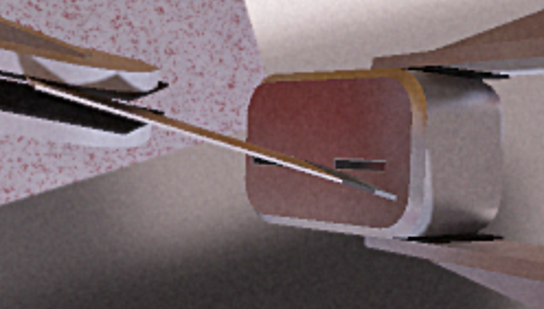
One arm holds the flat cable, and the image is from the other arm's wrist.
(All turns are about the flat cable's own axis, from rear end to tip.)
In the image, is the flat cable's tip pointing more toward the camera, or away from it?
away
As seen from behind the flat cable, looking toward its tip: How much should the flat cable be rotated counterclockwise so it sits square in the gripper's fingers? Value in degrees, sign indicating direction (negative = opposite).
-1
